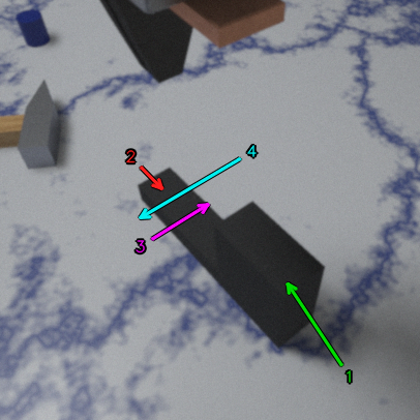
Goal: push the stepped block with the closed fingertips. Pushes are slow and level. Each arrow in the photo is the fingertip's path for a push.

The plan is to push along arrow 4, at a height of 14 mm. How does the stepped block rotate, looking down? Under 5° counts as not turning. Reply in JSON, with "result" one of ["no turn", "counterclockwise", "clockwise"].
{"result": "counterclockwise"}

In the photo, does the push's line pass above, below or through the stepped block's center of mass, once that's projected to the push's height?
Above it

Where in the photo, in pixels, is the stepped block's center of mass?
[241, 258]

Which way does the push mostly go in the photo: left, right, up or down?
left
